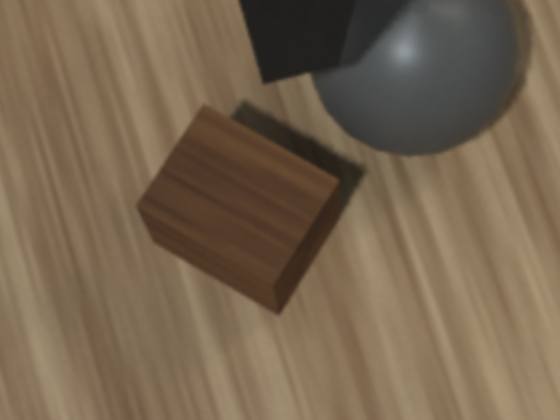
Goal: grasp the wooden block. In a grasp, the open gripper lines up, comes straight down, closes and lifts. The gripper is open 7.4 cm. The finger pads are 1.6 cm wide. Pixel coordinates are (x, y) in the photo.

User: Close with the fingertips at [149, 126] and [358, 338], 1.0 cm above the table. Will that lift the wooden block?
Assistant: Yes.
